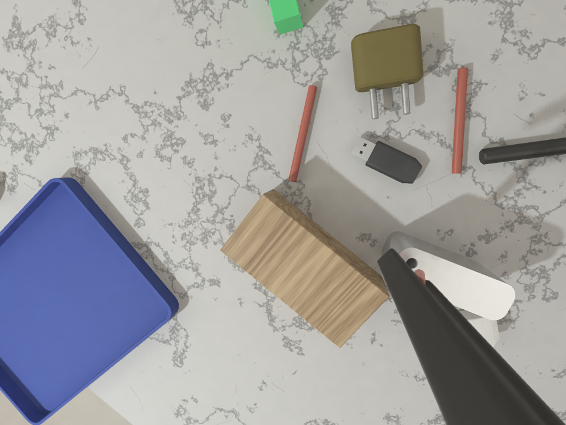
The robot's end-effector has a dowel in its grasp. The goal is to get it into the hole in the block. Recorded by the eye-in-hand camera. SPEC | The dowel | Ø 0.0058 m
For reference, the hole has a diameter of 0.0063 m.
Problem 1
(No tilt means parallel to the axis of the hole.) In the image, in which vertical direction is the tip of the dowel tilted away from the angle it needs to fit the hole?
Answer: Down
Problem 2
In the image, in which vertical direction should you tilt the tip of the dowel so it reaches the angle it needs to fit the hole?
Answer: Up
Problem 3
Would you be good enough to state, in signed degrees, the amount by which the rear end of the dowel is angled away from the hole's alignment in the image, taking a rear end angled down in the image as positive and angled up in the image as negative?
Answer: -15°
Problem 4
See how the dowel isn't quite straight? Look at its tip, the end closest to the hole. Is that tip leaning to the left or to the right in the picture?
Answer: Right
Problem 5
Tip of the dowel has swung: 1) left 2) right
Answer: 2
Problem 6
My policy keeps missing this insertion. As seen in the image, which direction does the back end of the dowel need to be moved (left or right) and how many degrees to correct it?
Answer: Right, 14 degrees
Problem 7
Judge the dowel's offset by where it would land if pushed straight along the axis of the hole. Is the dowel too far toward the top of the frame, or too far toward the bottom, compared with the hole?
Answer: Too far toward the bottom
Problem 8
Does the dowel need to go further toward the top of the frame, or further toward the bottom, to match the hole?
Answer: Further toward the top
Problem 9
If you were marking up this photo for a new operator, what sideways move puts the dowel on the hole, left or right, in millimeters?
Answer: Left, 1.3 mm
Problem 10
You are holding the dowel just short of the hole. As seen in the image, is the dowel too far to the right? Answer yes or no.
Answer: Yes
